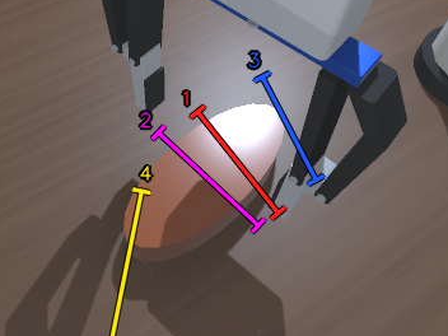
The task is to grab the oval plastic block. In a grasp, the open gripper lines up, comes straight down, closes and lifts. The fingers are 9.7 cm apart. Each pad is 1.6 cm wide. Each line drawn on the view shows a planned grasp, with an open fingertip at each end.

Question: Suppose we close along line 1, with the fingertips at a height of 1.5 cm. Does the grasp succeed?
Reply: Yes.
